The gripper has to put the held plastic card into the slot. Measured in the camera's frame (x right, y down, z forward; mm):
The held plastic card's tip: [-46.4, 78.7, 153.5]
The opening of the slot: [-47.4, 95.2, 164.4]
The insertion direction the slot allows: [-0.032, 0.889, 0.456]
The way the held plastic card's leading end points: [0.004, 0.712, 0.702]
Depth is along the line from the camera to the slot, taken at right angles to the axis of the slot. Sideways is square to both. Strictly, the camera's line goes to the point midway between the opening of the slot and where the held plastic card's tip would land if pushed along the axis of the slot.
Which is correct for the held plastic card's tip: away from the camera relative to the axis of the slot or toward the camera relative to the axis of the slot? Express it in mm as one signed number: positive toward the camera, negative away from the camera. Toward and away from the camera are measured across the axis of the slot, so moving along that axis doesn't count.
2
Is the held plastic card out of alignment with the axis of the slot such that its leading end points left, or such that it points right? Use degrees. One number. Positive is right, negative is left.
8
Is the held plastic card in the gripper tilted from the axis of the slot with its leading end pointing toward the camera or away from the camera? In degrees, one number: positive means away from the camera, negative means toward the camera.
15
